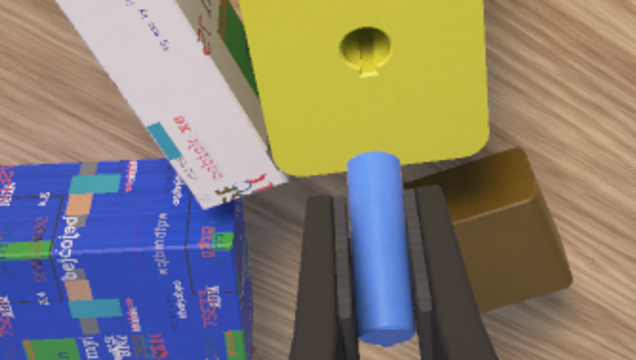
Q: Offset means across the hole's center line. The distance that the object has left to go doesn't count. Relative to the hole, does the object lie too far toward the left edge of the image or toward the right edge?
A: It lies too far toward the left edge.
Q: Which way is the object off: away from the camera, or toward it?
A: away
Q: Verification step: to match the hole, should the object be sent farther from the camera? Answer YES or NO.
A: NO
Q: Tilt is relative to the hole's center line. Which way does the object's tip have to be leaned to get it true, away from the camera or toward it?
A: Away
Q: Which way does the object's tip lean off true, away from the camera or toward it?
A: Toward
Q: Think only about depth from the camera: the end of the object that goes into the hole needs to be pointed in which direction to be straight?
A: Away from the camera
